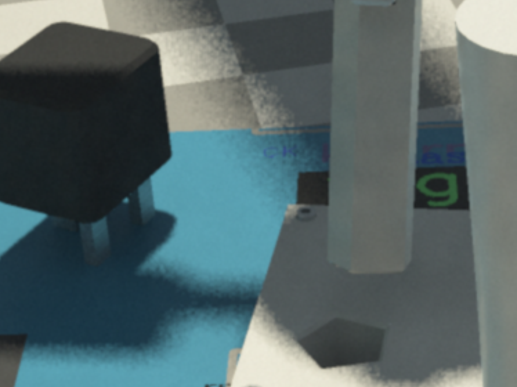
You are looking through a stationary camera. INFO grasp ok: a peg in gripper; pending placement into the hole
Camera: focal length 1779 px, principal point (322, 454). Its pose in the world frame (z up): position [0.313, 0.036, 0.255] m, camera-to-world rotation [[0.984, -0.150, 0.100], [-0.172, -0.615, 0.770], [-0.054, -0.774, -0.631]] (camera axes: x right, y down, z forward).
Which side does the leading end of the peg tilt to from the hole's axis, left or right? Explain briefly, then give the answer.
Leading end at (371, 265)
50 mm back along its center line: (379, 44)
If it were straight, that would be at (362, 67)
The difference has a component of 18.7 px right
At about 4.62 px/mm, that's 18.7 / 4.62 = 4.0 mm
Its rear end leans asin(4.0 / 50) = 5° that way, so its leading end points left
=> left

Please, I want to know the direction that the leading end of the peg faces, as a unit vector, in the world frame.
[-0.14, -0.33, -0.93]

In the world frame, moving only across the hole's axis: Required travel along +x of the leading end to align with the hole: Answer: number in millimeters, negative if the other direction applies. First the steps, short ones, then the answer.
Move right ≈ -7.2 mm, along [0.99, -0.16, 0.00]
Move to the far side ≈ -12.6 mm, along [0.16, 0.99, 0.00]
x: -7.2 × 0.99 + -12.6 × 0.16 = -9.1 mm
=> -9.1

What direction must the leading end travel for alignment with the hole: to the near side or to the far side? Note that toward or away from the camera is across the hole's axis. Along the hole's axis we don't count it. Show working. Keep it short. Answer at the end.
Leading end at (371, 265), hole at (343, 340)
Gap along the axis ≈ 11.7 mm
Pushed straight in, it lands at (373, 307)
Its miss has a component of 31.1 px to the far side
Scale that way ≈ 2.48 px/mm
Offset = 31.1 / 2.48 = 12.5 mm
=> near side

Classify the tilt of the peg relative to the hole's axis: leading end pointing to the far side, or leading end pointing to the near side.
near side

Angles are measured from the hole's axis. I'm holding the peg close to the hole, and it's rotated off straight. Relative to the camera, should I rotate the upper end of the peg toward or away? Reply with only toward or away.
toward

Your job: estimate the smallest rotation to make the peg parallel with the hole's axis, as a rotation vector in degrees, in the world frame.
[19, -8, 0]

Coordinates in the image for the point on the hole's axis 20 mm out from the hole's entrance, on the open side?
(339, 266)

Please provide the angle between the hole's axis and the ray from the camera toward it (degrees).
55°

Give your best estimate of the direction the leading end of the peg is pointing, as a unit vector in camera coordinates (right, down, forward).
[-0.03, 0.95, 0.32]
